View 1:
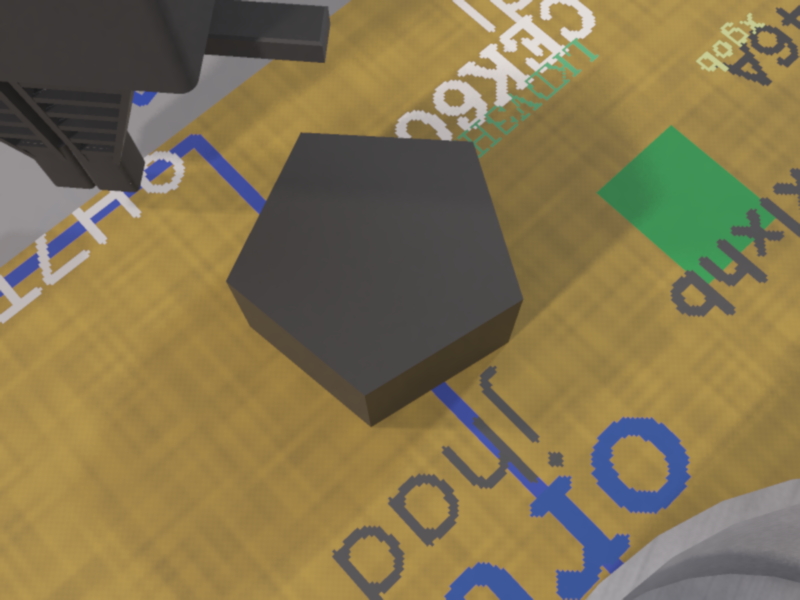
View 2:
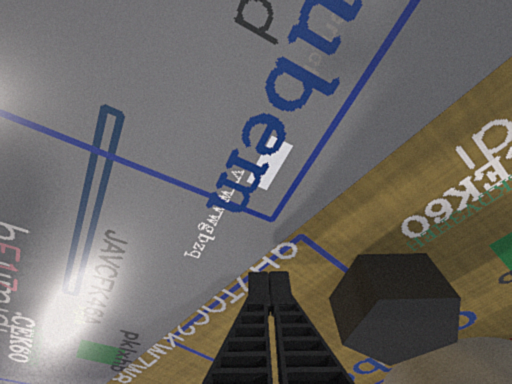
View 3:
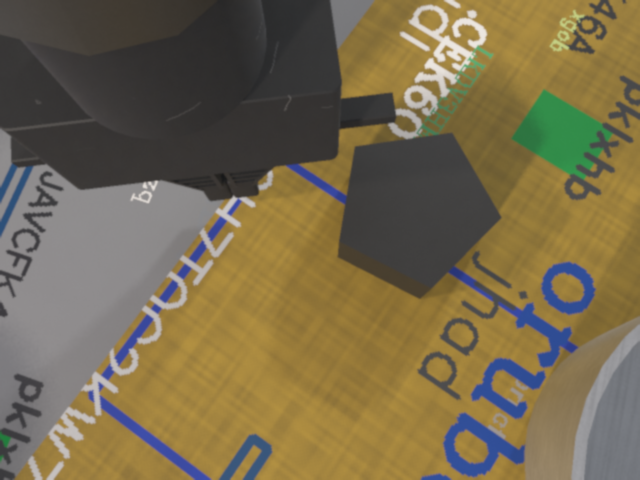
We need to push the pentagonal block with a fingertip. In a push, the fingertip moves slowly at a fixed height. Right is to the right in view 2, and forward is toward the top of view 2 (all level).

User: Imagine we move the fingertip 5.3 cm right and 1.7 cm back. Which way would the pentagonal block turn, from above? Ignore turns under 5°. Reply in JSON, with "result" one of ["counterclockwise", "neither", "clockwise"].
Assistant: {"result": "neither"}

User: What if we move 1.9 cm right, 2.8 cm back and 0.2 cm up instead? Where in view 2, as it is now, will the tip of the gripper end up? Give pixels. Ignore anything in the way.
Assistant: [299, 313]

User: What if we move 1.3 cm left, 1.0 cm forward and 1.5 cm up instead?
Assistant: [241, 287]

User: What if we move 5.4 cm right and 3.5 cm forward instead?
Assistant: [384, 222]
